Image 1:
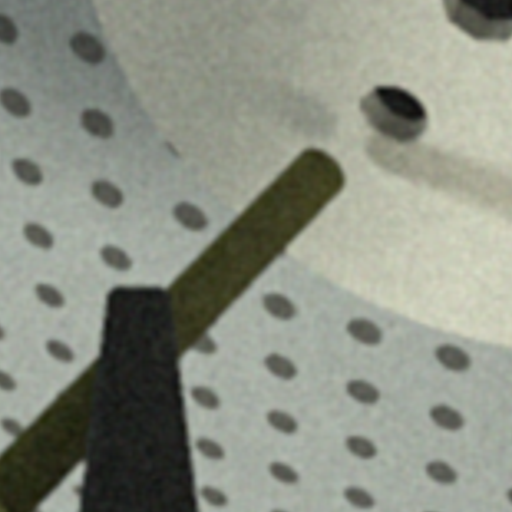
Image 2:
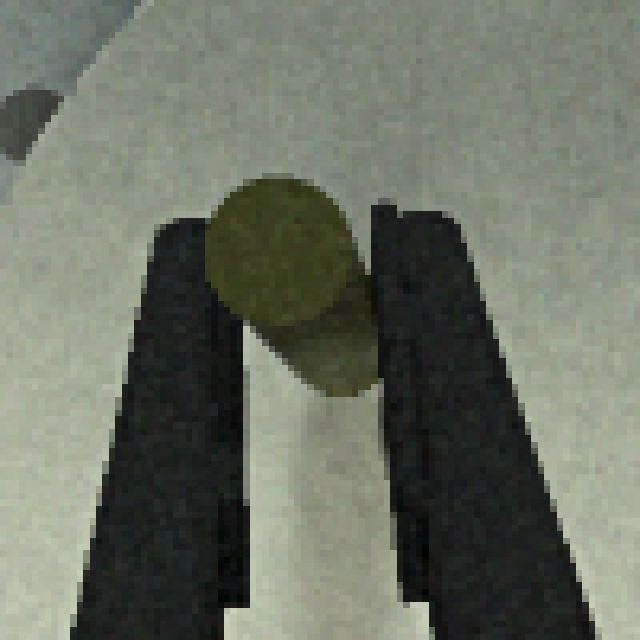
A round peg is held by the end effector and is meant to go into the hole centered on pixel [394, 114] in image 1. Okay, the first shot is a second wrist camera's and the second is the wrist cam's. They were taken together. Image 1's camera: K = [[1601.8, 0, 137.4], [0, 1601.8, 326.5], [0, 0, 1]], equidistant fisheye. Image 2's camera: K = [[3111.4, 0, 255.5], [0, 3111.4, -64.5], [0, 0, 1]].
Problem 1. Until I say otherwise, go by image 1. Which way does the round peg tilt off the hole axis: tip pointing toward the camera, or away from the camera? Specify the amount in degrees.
Toward, 3°
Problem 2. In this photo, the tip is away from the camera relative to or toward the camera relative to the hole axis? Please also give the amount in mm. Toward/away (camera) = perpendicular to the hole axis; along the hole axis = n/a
Away, 7.2 mm
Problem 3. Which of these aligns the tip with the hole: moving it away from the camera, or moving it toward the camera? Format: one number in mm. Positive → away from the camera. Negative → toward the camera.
-7.2
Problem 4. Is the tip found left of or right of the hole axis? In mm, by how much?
Left, 3.9 mm
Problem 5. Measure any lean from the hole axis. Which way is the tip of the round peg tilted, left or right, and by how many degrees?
Right, 11 degrees
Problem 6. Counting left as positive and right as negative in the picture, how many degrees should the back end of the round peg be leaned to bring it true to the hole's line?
-11°
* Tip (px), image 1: (321, 170)
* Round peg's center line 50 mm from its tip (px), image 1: (39, 459)
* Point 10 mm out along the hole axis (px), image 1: (363, 169)
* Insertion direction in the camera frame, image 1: [0.44, -0.69, 0.58]
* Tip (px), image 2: (341, 344)
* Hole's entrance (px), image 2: (440, 424)
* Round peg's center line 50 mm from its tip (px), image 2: (289, 267)
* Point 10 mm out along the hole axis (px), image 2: (438, 449)
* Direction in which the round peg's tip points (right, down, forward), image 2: [0.07, 0.20, 0.98]
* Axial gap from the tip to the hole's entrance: 6.5 mm
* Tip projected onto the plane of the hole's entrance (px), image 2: (345, 331)
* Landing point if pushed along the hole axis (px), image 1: (342, 136)
